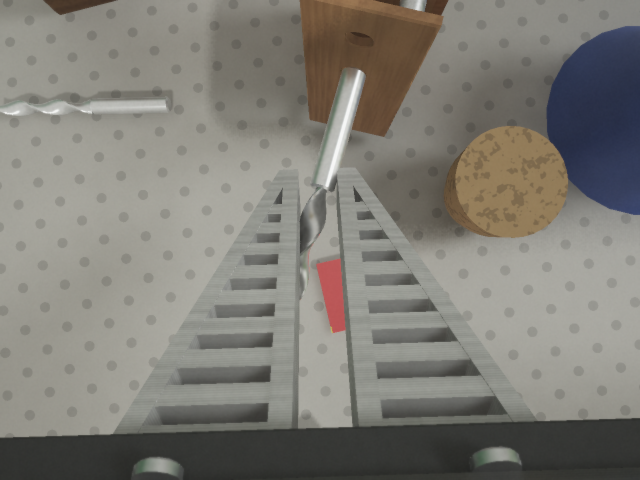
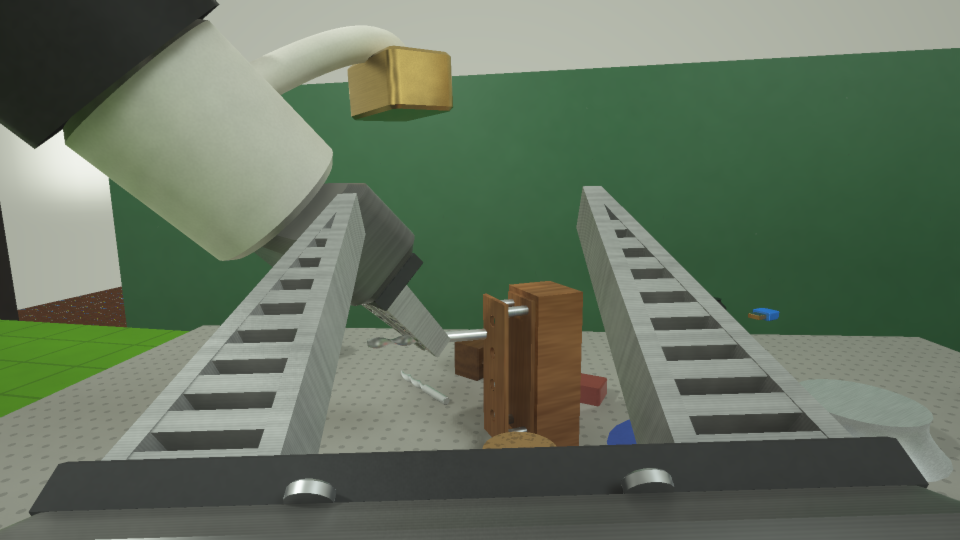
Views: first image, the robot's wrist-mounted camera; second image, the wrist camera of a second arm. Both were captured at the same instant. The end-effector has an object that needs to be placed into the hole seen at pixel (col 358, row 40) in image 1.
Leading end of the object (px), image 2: (485, 333)
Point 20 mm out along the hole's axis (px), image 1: (336, 135)
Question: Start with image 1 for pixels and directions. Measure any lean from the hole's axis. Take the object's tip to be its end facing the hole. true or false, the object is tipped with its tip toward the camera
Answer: false
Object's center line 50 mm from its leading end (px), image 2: (387, 342)
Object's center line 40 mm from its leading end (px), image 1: (303, 251)
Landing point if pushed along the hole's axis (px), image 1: (358, 53)
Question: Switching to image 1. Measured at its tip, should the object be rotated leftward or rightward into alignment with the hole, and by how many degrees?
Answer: Leftward, 3°
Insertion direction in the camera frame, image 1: [0.23, -0.97, 0.04]
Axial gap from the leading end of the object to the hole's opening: 4.0 mm
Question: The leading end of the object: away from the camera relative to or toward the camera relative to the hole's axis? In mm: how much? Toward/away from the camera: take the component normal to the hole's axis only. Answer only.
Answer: Away, 6.0 mm
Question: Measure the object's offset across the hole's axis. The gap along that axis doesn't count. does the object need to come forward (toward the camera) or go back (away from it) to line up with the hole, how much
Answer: forward, 6.0 mm
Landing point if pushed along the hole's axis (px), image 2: (492, 332)
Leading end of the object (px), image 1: (354, 71)
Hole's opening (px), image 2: (492, 321)
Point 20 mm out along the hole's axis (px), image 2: (455, 325)
